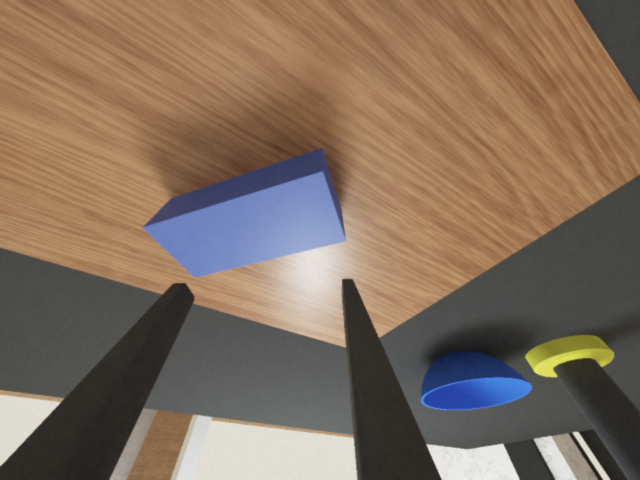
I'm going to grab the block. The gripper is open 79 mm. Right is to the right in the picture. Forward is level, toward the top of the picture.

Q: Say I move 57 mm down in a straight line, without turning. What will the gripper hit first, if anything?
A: The block
